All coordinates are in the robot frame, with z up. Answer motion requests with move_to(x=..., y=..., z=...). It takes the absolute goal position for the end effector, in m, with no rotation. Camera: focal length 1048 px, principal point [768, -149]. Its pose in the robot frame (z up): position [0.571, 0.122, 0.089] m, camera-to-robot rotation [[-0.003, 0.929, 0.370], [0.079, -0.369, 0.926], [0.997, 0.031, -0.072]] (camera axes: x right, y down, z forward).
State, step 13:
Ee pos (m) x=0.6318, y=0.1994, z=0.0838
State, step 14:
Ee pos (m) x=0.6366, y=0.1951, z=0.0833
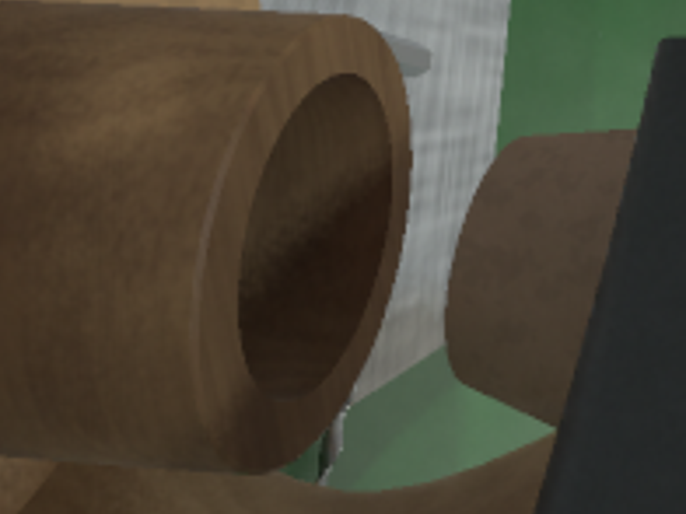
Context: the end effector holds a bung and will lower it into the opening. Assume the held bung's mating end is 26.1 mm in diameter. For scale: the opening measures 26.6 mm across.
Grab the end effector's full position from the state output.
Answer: x=0.6366, y=0.1951, z=0.0833

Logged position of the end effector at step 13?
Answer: x=0.6318, y=0.1994, z=0.0838

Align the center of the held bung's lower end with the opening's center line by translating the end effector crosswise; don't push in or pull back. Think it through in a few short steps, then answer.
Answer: Now at x=0.6366, y=0.1951, z=0.0833
Move by x=-0.0020, y=-0.0003, z=0.0000
x: 0.6366 - 0.0020 = 0.6346
y: 0.1951 - 0.0003 = 0.1948
z: 0.0833 + 0.0000 = 0.0833
Final answer: move_to(x=0.6346, y=0.1948, z=0.0833)
